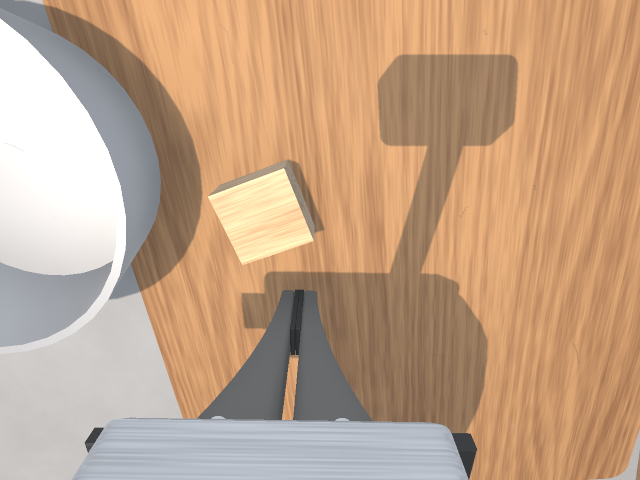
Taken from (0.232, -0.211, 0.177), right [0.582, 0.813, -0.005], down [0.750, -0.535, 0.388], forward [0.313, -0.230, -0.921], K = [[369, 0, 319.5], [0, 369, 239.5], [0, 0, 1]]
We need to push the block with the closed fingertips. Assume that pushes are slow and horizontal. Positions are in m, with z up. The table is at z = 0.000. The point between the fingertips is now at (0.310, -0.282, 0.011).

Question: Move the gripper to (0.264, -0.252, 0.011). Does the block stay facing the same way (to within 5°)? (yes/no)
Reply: no

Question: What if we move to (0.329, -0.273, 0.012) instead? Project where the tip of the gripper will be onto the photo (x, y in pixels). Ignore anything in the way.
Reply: (334, 318)

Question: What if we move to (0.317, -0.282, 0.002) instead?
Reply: (307, 300)
